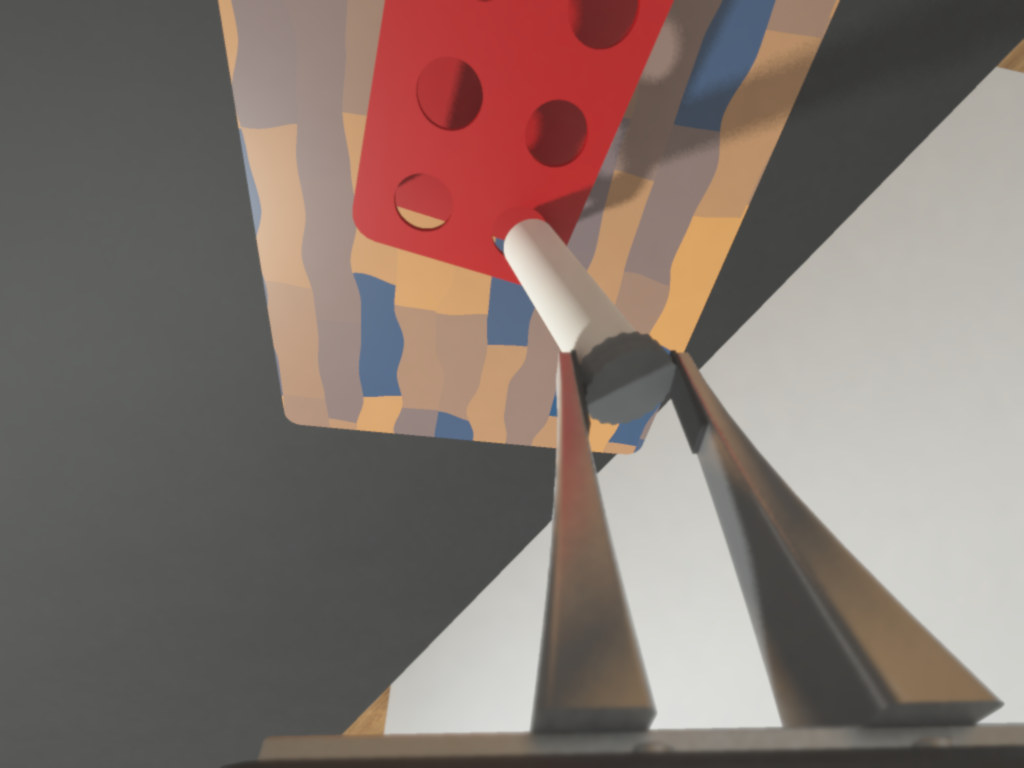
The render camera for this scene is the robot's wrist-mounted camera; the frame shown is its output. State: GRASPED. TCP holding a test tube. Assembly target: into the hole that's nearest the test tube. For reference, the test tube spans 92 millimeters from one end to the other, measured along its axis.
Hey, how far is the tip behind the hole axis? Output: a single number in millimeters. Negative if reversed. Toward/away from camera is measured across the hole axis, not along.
2.0

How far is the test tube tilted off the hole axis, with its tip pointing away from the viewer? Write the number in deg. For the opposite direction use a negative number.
-2
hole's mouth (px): x=519, y=234
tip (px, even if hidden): x=529, y=243
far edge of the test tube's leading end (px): x=530, y=265
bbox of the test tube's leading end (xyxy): [505, 220, 551, 266]
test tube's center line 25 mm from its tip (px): x=549, y=273
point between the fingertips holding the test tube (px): x=620, y=364
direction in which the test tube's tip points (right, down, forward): [-0.28, -0.62, 0.73]
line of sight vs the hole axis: 24°
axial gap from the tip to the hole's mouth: 5.7 mm
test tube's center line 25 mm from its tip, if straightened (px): x=532, y=273
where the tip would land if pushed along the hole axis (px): x=528, y=238
